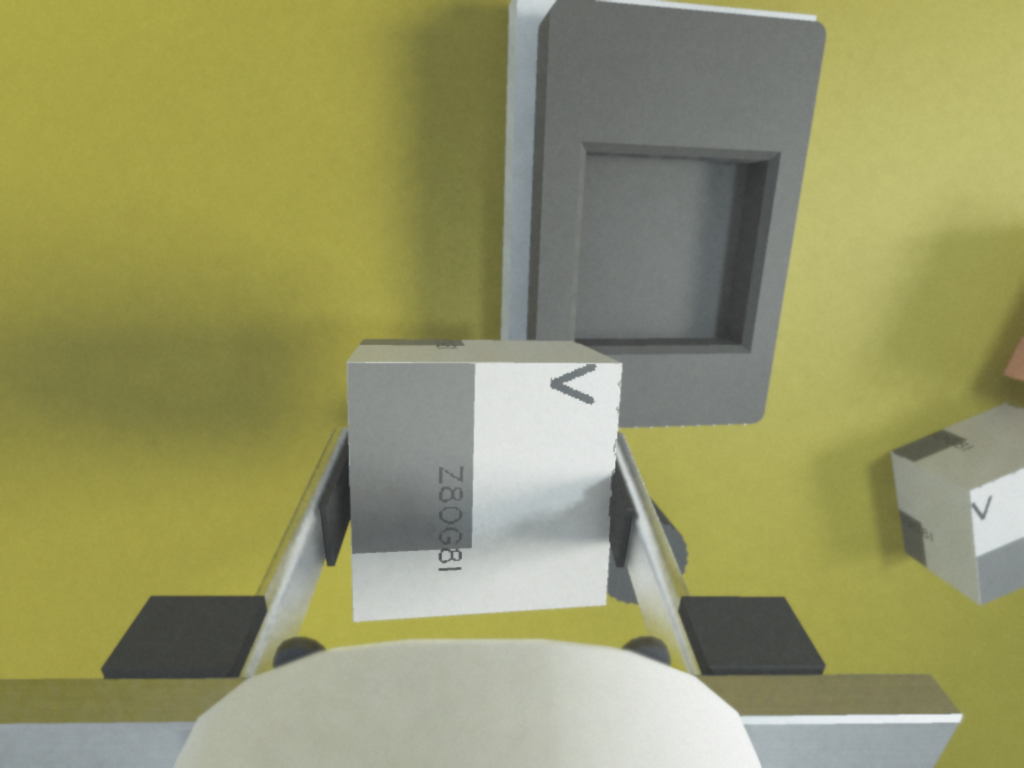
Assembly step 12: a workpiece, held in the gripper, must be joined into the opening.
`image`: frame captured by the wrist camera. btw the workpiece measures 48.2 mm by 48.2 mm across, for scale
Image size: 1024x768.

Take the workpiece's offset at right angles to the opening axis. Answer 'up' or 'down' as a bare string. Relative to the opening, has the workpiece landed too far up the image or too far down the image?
down
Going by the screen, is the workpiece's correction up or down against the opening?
The correction is up on the screen.
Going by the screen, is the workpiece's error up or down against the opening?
The error is down on the screen.
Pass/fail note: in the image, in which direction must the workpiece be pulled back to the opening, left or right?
Right
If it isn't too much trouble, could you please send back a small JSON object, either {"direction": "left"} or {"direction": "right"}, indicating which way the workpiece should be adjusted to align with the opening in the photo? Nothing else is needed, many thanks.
{"direction": "right"}
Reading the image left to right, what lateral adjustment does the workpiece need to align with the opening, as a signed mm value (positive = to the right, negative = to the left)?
+56.2 mm
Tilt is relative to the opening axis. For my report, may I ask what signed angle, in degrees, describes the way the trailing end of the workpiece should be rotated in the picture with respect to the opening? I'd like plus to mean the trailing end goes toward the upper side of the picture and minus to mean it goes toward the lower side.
-5°
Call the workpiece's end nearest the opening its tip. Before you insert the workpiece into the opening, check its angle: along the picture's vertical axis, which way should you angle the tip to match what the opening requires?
Up
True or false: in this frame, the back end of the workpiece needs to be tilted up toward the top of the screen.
False
